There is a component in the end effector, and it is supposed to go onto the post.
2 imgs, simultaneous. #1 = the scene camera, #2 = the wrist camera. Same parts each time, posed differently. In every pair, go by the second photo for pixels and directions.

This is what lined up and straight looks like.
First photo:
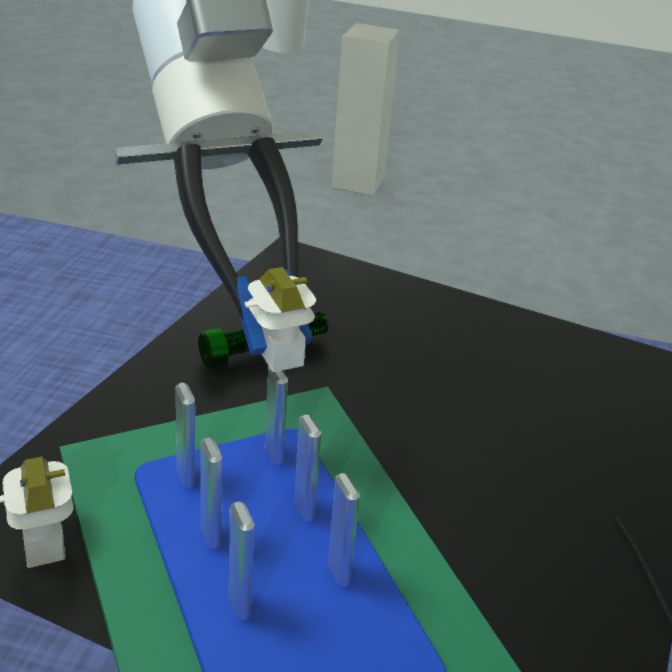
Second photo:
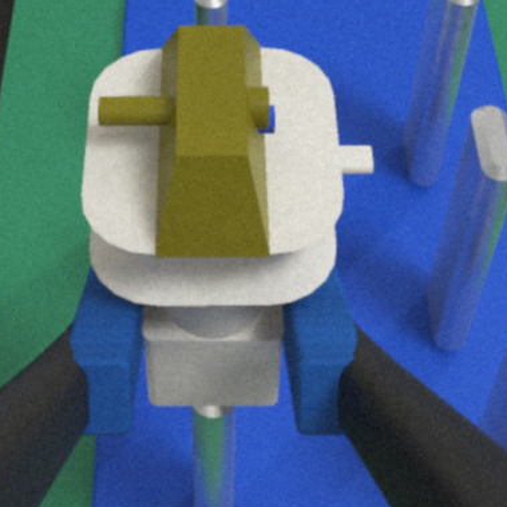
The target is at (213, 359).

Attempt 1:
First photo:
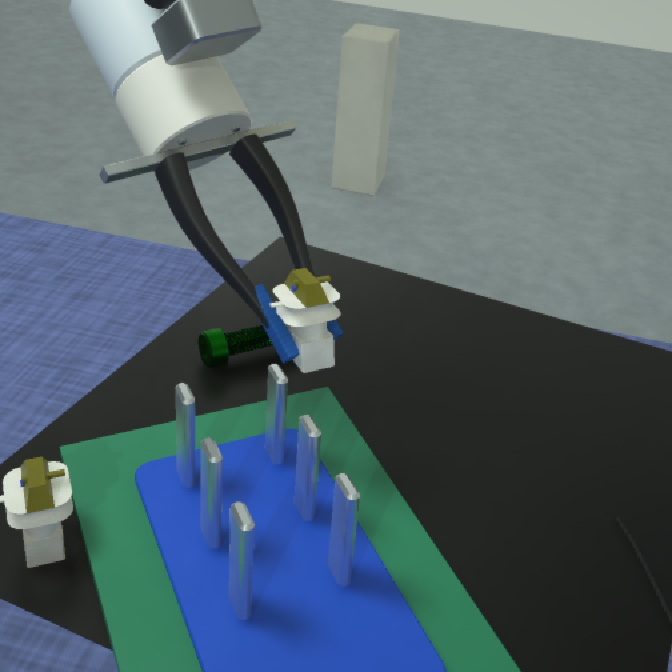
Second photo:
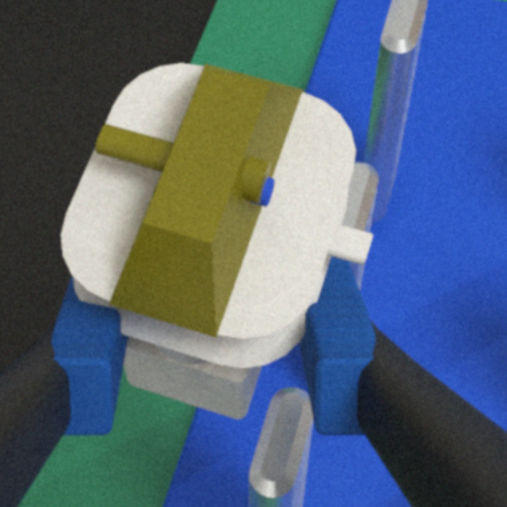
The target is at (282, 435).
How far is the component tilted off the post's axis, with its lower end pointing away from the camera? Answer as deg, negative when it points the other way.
9
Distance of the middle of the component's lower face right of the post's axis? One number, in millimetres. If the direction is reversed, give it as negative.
-10
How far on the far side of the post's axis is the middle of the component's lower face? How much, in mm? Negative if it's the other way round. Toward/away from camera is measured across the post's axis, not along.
13
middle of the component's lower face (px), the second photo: (216, 311)

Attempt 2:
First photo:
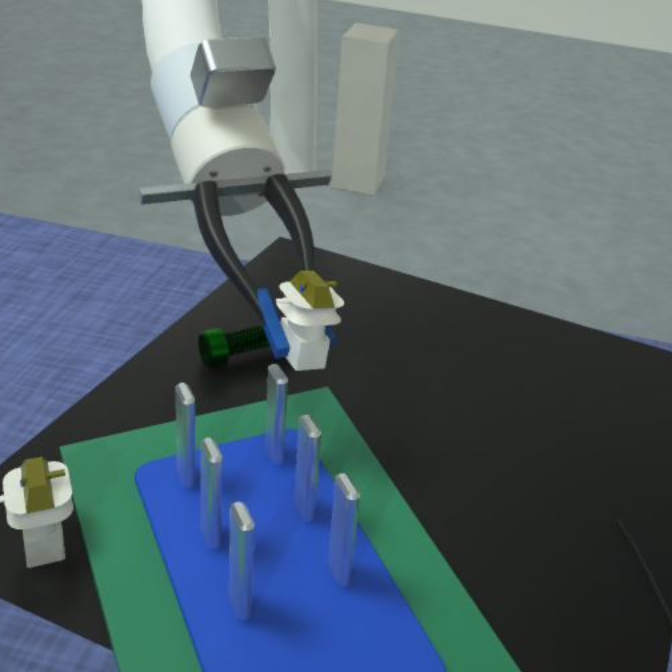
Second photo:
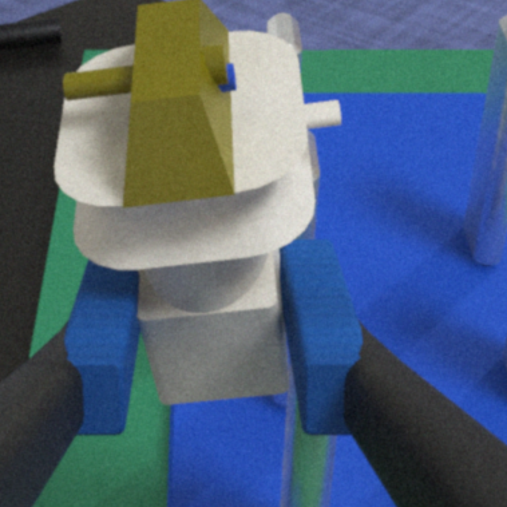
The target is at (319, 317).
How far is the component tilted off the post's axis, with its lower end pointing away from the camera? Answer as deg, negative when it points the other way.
5
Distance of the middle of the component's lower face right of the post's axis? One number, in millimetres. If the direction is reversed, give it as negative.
-14
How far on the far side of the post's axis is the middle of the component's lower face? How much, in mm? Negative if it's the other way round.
-6
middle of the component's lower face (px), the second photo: (222, 321)

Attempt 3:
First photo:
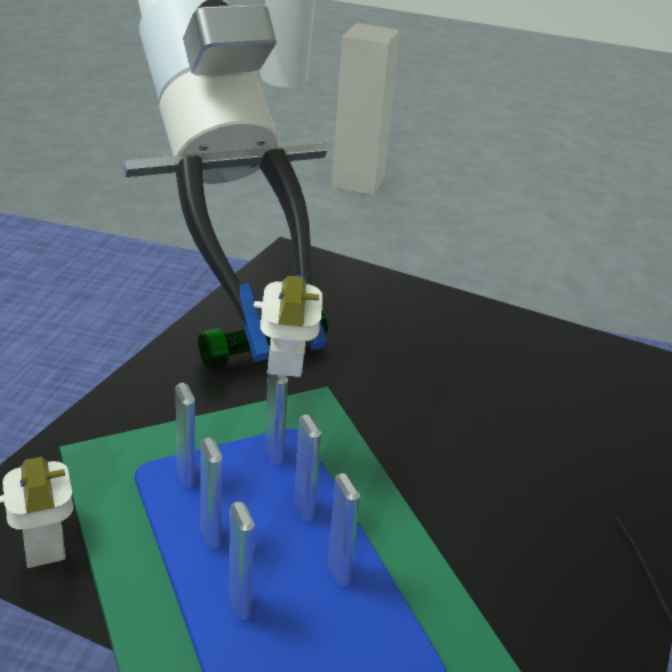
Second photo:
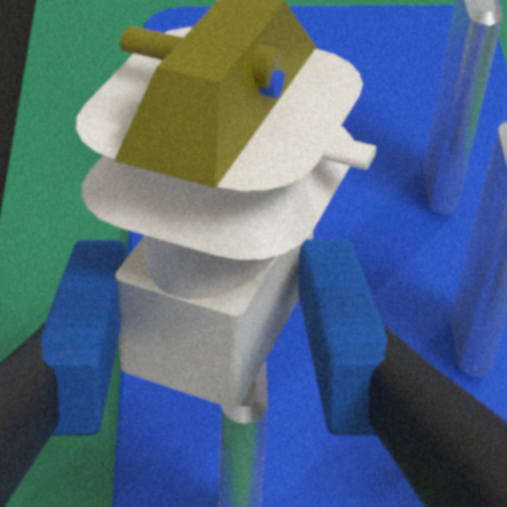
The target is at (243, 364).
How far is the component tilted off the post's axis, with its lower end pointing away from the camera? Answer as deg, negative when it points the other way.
-9
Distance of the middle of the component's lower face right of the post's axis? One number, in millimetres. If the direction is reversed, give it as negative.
-4
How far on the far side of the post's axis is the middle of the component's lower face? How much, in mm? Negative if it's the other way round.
1
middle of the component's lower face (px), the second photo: (219, 322)
